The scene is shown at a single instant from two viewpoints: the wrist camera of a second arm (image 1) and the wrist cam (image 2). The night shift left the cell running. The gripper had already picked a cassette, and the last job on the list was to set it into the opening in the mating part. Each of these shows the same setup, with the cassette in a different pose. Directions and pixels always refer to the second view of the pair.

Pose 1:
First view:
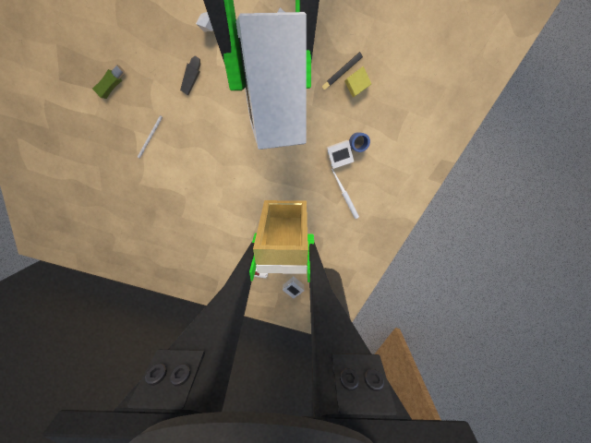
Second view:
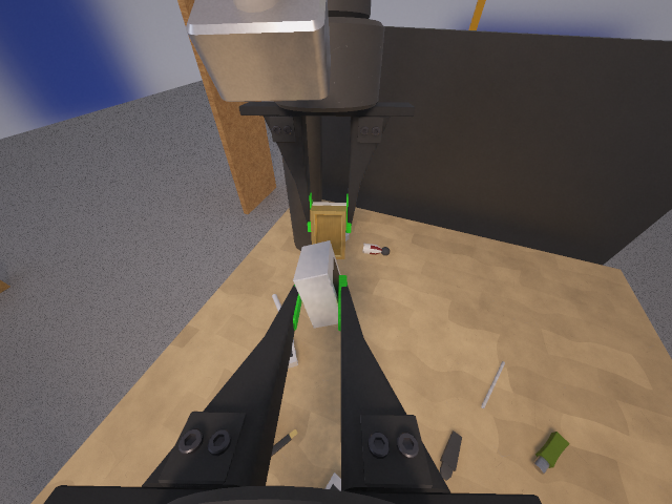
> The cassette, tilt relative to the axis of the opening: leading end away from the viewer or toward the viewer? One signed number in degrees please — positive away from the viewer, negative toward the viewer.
+1

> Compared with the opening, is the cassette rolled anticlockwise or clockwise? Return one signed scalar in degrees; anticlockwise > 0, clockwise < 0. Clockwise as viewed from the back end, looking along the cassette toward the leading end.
+15

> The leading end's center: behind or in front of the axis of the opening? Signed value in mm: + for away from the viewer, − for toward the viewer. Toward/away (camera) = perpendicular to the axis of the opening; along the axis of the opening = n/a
-8

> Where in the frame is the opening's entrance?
(328, 236)

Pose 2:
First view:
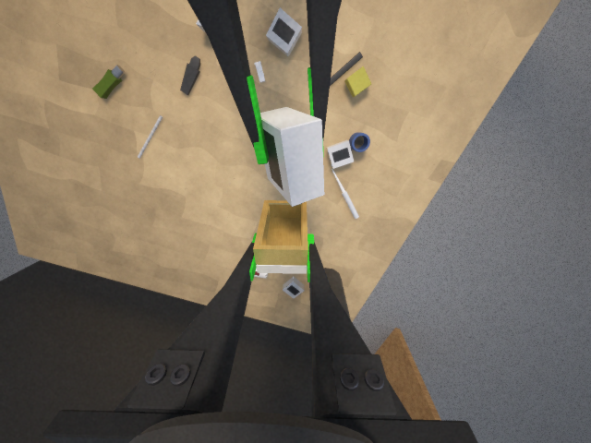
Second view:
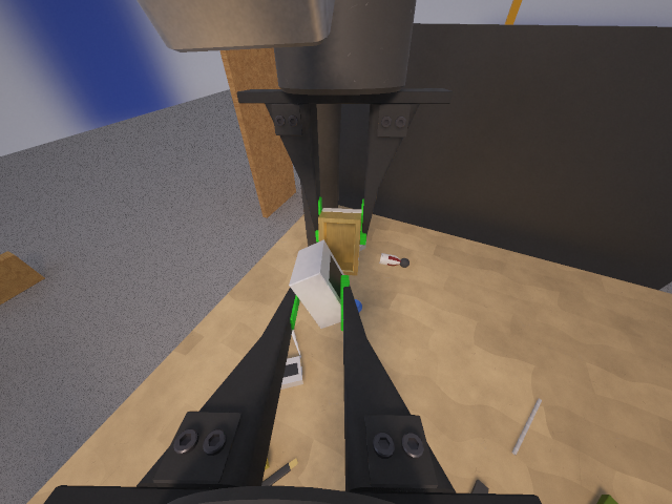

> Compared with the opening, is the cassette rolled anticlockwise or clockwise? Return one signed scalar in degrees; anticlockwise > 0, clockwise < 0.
+27

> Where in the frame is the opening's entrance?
(338, 248)

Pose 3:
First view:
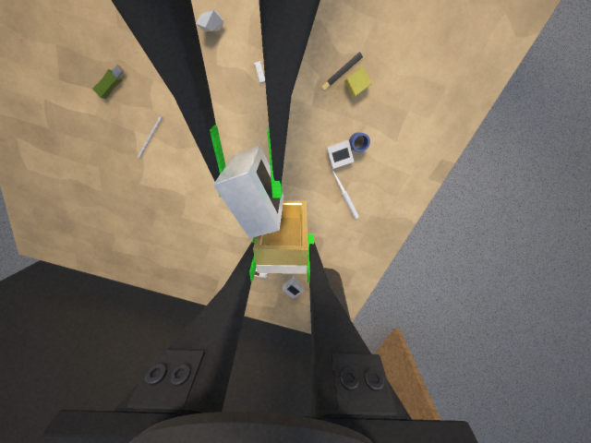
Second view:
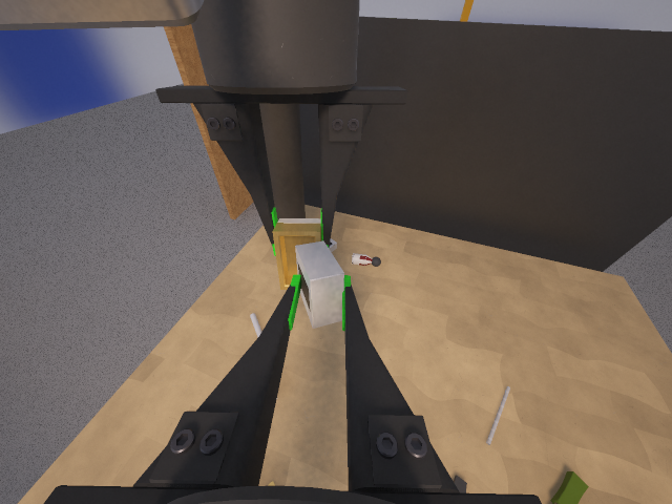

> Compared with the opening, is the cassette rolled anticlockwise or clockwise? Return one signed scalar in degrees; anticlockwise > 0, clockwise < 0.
0

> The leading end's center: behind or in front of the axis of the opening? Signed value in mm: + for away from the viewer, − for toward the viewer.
-4

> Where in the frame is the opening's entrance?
(298, 262)

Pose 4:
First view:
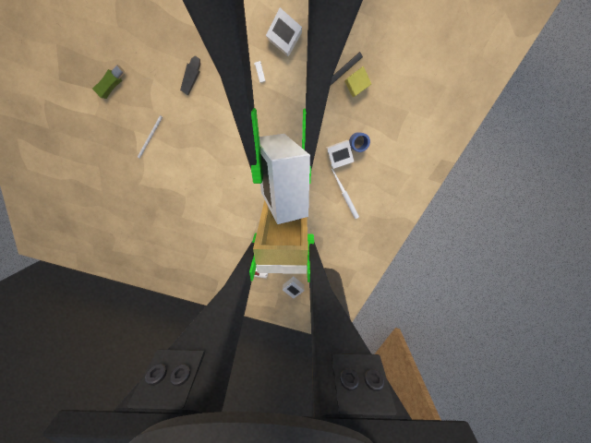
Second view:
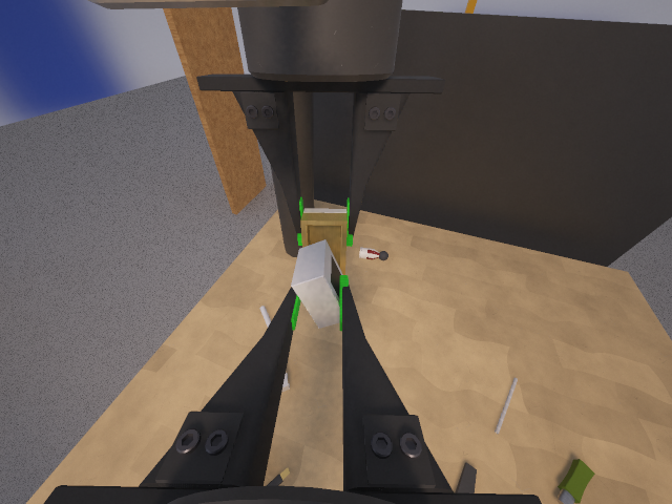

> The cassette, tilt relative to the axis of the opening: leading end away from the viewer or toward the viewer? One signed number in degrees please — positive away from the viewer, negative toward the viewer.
-2

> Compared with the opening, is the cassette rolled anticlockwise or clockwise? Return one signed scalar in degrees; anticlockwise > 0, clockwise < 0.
+22

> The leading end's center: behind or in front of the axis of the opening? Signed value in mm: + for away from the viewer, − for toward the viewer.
+3

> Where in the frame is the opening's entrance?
(324, 252)

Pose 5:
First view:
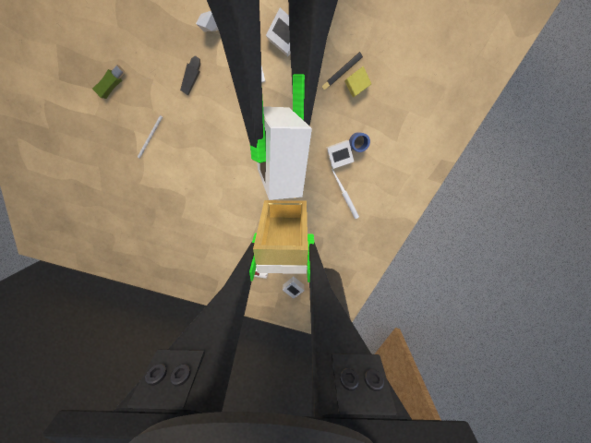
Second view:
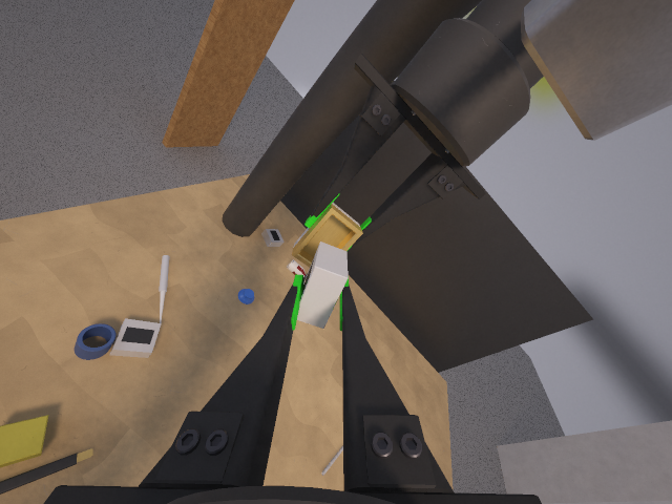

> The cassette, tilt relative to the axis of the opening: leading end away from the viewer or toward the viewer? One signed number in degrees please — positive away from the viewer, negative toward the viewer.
+3

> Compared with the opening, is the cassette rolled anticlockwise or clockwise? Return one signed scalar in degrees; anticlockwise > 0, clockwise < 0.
+18

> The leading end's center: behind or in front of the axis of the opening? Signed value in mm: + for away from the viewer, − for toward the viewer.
+8

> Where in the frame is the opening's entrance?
(326, 244)
